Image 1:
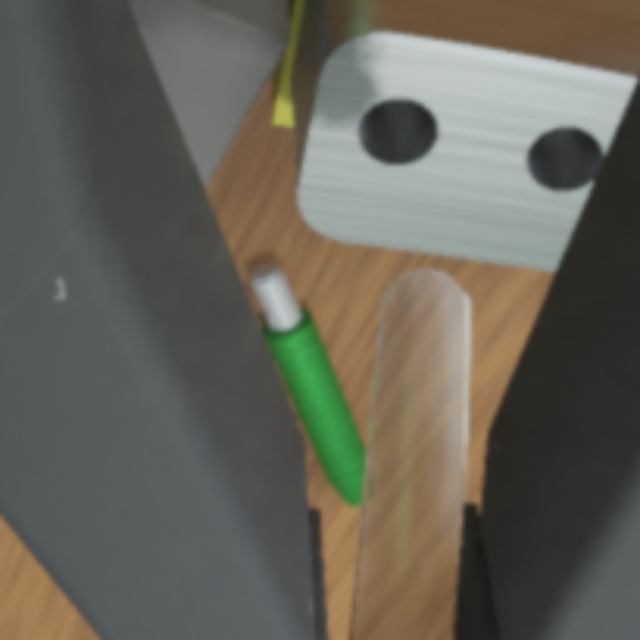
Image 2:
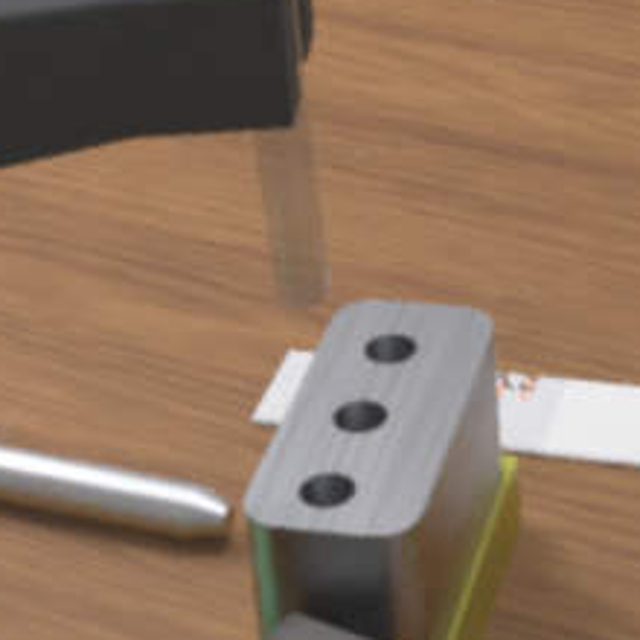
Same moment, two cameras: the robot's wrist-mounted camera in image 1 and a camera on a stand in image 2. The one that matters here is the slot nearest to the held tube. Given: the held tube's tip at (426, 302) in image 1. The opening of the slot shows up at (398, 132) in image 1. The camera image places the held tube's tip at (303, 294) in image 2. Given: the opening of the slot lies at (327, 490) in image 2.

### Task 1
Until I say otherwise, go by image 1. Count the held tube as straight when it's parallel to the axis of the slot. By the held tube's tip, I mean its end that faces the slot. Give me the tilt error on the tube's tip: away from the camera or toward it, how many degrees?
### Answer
Away from the camera, 2°
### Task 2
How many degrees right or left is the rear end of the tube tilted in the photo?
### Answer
7° left.
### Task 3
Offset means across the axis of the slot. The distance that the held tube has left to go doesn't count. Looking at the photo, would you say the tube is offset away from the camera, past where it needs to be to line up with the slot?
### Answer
No
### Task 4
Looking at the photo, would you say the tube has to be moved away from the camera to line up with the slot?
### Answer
Yes
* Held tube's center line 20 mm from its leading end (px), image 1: (418, 431)
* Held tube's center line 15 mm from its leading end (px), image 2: (293, 216)
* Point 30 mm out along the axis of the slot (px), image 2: (311, 330)
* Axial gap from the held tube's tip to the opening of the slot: 36.8 mm
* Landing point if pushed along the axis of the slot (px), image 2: (323, 492)
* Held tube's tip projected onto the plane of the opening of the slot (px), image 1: (394, 127)
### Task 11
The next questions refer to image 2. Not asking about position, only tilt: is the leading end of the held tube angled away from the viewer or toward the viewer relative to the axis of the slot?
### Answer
Away
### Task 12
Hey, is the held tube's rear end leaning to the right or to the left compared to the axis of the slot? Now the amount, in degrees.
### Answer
1° left
